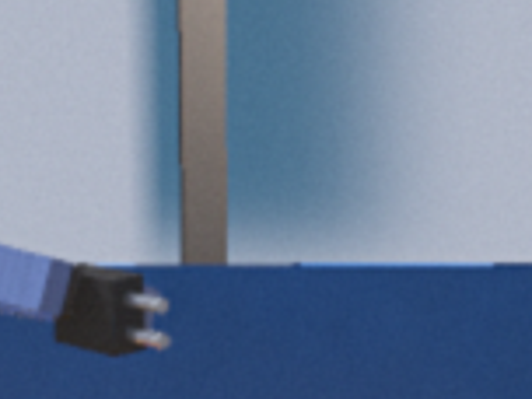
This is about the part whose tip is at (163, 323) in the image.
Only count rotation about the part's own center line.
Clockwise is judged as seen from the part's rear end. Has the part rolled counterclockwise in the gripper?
No
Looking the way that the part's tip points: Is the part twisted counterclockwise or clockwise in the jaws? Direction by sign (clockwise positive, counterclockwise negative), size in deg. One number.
22
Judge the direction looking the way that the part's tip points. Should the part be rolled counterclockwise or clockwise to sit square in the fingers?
Counterclockwise
